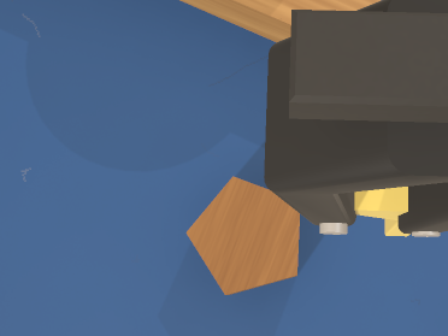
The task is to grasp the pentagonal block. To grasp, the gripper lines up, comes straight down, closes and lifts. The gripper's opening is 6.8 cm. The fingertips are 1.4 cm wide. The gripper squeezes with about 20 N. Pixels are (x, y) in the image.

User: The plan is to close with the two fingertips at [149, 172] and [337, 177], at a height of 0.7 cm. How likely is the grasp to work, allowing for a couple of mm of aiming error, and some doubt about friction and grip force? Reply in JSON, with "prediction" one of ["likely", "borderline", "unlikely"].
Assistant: {"prediction": "unlikely"}
